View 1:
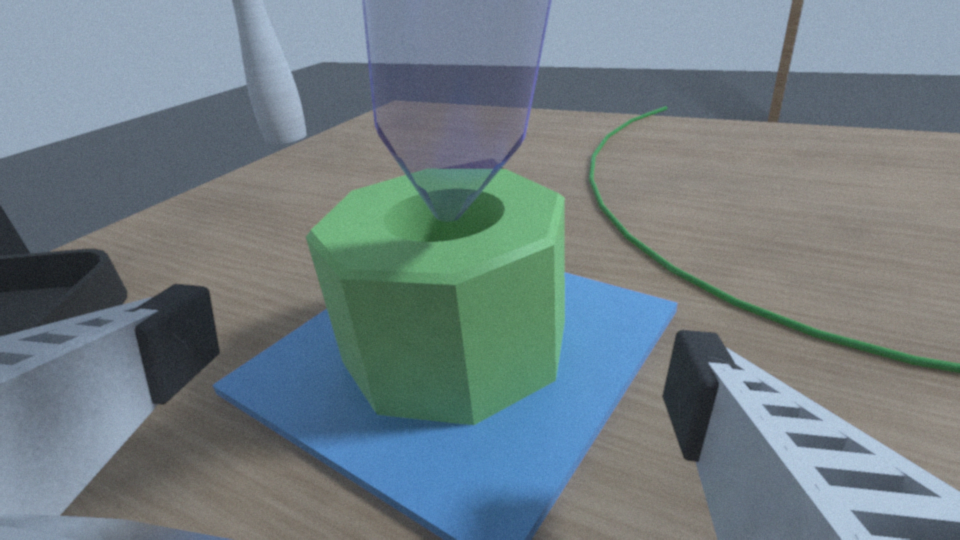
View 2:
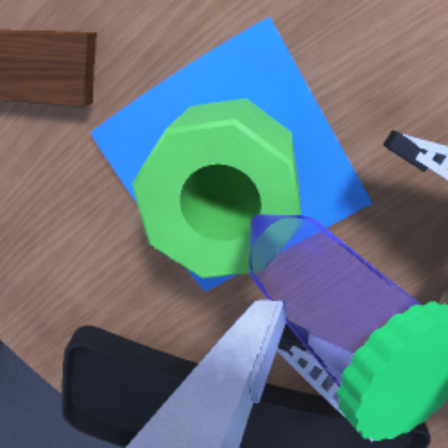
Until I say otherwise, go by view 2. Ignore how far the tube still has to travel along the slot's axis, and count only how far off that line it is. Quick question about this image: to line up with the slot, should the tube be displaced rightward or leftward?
It should be displaced leftward.

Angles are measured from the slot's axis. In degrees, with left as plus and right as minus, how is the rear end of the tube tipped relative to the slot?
-25.0°

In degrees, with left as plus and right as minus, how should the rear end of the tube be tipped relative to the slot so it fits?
+25.0°
